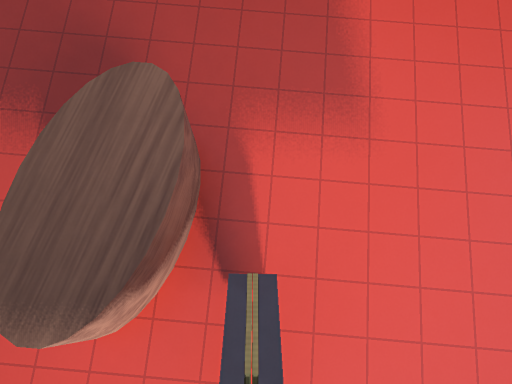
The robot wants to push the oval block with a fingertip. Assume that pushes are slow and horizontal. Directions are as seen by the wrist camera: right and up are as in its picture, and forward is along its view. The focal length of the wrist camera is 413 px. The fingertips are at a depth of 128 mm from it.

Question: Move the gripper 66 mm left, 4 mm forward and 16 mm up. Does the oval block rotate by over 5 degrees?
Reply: Yes

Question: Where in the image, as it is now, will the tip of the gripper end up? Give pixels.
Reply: (44, 246)

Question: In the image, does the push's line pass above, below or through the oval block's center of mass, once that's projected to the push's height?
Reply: Below it
